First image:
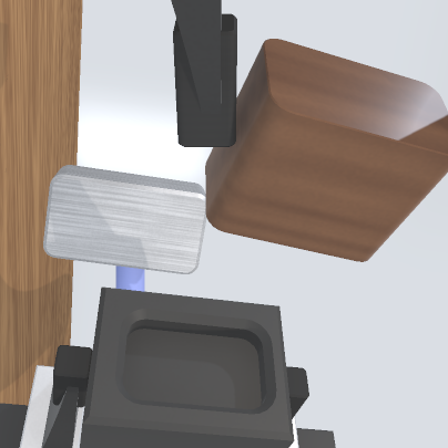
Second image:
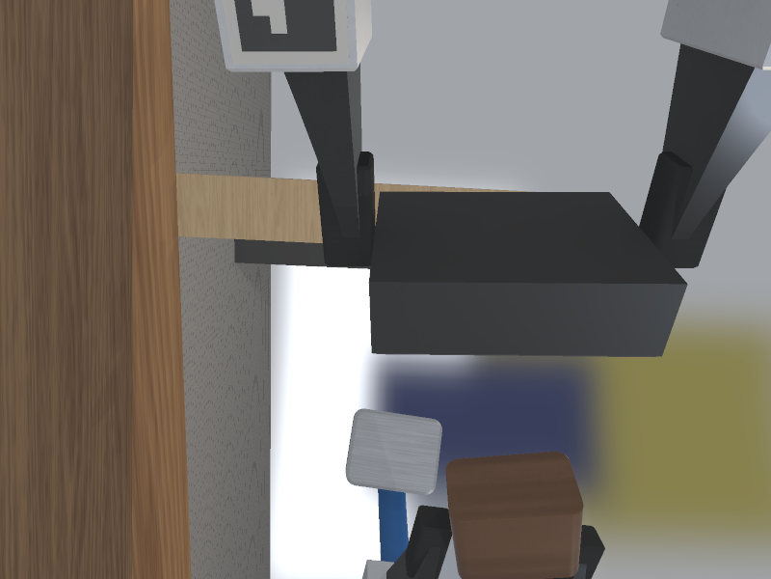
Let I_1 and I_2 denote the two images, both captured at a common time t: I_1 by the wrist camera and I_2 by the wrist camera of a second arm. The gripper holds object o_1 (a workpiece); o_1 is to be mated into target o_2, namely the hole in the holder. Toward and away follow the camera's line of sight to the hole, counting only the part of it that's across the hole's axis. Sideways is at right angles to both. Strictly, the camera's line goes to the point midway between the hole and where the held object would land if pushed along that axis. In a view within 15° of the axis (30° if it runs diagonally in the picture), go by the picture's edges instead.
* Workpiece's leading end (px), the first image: (287, 208)
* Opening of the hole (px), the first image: (197, 358)
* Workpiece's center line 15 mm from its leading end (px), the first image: (323, 153)
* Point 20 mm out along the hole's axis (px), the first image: (213, 316)
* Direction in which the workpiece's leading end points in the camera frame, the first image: [-0.31, 0.66, 0.69]
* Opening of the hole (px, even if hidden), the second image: (504, 299)
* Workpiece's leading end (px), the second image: (510, 484)
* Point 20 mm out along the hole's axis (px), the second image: (495, 372)
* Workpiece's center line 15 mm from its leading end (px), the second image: (512, 519)
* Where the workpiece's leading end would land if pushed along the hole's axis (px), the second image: (543, 307)
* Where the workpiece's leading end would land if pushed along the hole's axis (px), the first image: (224, 350)

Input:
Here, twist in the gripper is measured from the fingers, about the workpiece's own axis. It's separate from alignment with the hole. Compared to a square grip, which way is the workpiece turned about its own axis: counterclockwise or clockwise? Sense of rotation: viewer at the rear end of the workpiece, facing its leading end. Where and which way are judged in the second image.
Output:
Counterclockwise

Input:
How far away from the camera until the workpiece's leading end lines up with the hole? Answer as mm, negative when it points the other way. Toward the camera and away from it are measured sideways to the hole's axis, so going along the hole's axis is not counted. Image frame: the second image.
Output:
1

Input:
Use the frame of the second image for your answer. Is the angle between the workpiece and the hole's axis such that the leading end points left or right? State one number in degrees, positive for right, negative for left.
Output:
-8

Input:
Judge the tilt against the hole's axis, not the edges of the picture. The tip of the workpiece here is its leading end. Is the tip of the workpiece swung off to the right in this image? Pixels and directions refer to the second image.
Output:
No.

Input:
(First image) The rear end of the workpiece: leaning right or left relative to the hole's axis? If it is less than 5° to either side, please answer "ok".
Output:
Right

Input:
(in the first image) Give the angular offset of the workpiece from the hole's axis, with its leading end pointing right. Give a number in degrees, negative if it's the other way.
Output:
-8
